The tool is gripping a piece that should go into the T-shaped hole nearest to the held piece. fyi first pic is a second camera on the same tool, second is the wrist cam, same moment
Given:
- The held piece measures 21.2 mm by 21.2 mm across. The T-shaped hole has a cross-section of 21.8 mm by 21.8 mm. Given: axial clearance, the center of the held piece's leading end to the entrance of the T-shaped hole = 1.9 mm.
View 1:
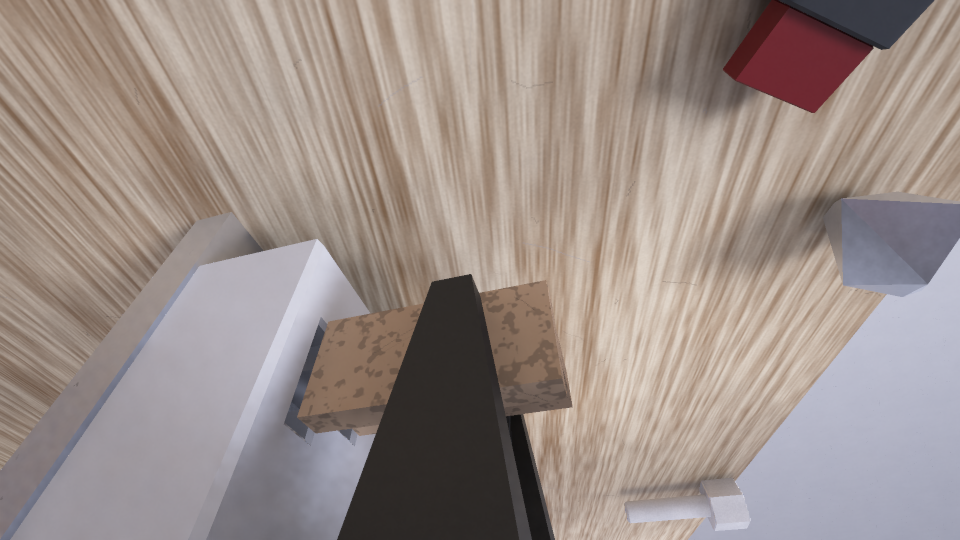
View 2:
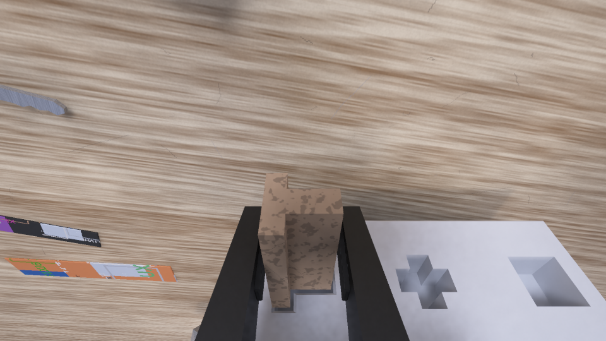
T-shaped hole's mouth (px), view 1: [334, 395]
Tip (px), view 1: [340, 393]
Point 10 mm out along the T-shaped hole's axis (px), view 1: [378, 389]
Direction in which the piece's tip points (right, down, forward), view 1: [-0.96, 0.20, 0.18]
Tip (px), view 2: [302, 278]
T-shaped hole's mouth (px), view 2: [304, 279]
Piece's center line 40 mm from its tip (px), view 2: [302, 214]
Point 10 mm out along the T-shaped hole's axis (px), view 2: [304, 267]
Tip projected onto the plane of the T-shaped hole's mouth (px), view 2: [302, 280]
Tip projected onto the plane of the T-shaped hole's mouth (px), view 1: [332, 394]

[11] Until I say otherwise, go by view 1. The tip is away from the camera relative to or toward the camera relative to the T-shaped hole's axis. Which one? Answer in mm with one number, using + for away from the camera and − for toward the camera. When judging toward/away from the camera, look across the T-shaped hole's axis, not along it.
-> -0.8

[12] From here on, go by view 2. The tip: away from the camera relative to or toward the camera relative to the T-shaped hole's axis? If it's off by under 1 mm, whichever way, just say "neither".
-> neither
